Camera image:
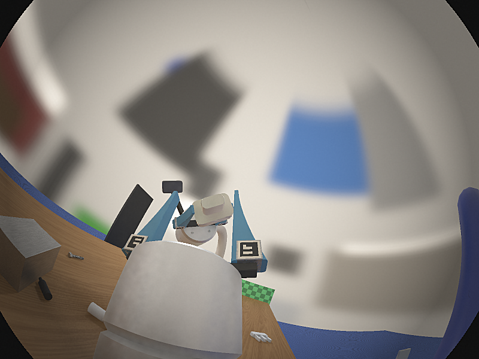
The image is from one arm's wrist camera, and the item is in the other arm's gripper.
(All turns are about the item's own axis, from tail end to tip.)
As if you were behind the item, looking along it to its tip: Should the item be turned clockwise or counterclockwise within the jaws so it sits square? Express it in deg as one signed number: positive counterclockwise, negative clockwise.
8

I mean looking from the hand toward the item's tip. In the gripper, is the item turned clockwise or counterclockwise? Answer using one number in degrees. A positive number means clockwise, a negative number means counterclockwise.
8
